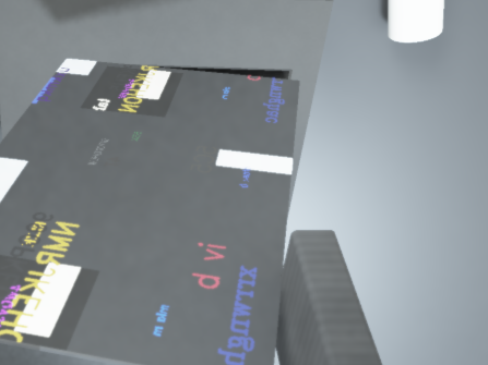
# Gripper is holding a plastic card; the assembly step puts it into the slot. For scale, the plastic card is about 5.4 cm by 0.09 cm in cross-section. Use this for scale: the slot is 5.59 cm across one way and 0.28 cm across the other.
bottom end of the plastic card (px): (179, 70)
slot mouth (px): (179, 73)
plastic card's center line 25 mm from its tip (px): (156, 122)
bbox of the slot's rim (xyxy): [68, 64, 289, 82]
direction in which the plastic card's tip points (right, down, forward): [0.24, -0.62, 0.75]
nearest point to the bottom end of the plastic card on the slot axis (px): (183, 95)
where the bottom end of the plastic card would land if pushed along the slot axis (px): (175, 50)

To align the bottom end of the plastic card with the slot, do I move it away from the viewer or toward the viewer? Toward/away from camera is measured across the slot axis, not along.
away

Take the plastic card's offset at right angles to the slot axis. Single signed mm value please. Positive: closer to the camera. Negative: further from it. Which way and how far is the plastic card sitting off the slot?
6.1

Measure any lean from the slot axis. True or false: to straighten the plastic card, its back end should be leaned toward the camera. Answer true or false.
true

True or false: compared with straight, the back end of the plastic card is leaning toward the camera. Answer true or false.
false

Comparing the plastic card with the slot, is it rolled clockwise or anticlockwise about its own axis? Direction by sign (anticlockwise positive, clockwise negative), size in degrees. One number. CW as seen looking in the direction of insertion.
+1.9

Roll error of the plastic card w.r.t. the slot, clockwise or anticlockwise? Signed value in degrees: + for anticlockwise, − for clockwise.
+1.9
